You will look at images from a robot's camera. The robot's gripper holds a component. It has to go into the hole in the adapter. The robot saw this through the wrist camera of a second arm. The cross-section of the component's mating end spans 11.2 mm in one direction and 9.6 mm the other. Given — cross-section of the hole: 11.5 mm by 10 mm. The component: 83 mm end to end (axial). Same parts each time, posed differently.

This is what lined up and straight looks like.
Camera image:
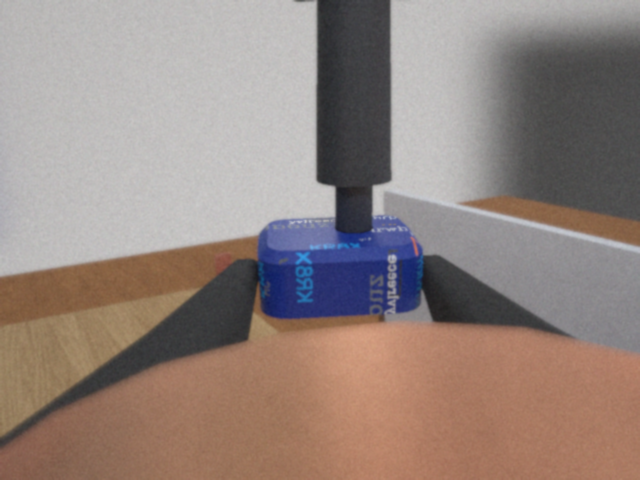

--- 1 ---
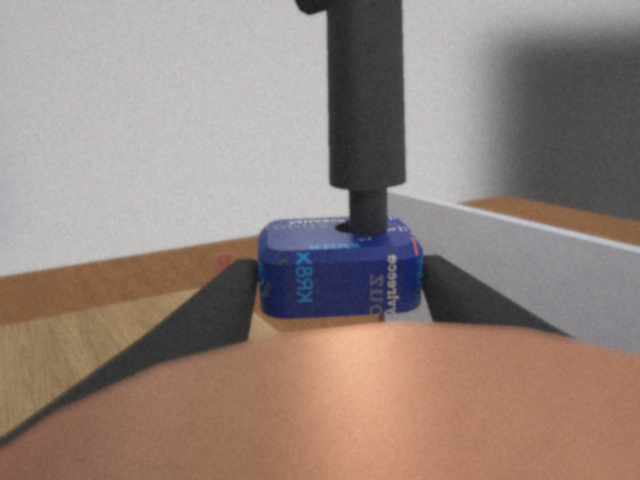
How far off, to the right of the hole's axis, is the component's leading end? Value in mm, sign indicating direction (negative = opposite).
3.7
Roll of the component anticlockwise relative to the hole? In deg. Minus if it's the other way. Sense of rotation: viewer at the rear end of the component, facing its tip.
11
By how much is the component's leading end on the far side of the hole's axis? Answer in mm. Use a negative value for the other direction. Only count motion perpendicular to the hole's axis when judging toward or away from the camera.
-3.2
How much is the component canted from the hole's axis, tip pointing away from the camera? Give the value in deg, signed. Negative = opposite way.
0
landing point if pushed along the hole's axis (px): (368, 231)
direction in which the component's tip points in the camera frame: [0.04, 0.94, 0.33]
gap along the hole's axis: 0.3 mm

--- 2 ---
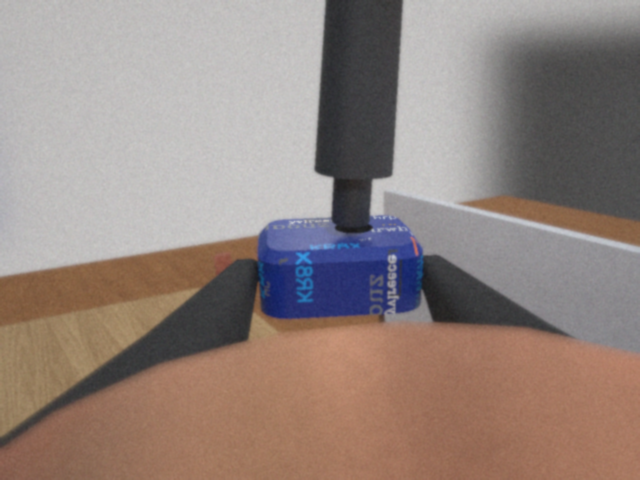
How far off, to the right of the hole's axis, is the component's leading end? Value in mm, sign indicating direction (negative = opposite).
-0.9
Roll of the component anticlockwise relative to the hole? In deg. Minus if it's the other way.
1
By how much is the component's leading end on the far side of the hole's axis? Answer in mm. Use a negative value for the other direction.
-5.7
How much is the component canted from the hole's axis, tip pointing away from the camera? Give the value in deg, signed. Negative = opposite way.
0
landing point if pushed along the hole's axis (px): (350, 234)
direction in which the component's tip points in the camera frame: [-0.05, 0.94, 0.32]
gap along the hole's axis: 3.3 mm

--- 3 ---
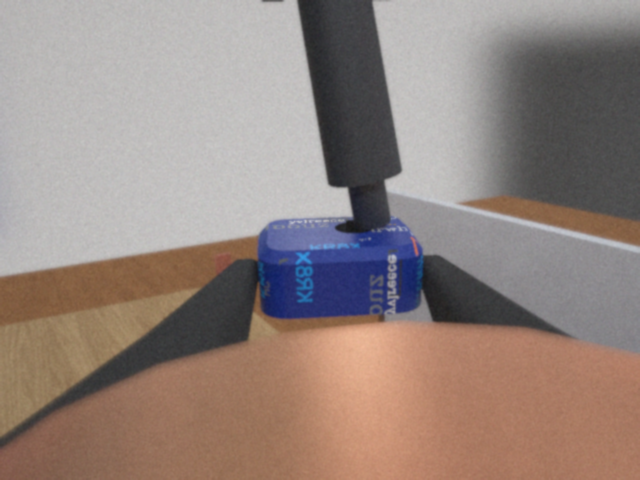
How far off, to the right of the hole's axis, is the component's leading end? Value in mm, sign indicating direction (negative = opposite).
4.9
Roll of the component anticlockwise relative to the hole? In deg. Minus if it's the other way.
4
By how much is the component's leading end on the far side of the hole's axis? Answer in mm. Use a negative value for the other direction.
0.7
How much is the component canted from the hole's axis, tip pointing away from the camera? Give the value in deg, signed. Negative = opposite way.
1
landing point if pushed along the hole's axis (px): (372, 226)
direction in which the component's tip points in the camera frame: [0.19, 0.92, 0.34]
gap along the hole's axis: 0.9 mm

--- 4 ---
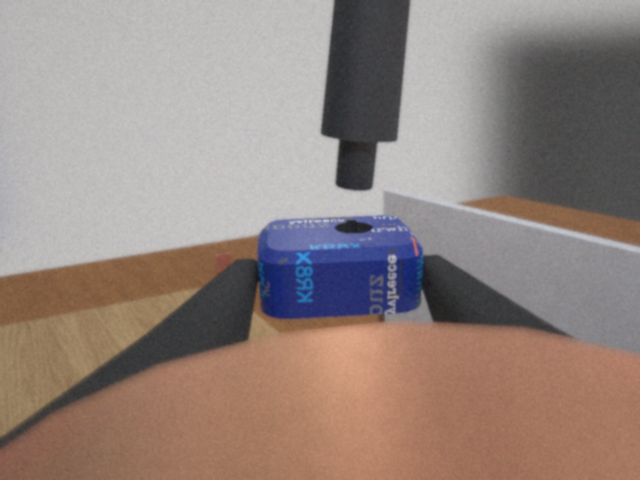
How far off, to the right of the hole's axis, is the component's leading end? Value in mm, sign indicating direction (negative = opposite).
0.0
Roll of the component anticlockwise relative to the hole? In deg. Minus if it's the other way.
2
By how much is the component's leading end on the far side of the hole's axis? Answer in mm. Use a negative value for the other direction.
-0.1
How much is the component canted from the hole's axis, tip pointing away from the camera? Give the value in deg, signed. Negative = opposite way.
-1
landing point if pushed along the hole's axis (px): (353, 227)
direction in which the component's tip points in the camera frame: [-0.08, 0.94, 0.32]
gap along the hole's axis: 10.9 mm

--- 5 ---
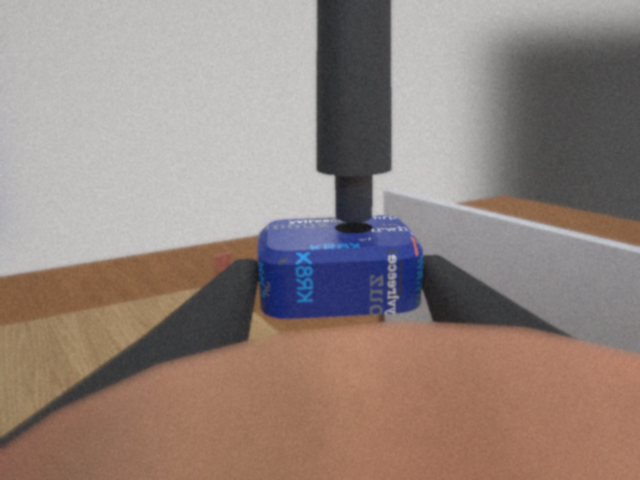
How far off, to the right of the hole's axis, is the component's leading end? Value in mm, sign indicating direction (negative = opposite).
0.0
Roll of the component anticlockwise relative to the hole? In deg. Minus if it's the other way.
0
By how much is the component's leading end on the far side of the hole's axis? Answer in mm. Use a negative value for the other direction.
0.0
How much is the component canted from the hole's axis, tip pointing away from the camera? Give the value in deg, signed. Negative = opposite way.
0
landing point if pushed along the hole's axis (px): (353, 227)
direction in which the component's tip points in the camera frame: [0.01, 0.94, 0.33]
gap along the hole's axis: 2.8 mm
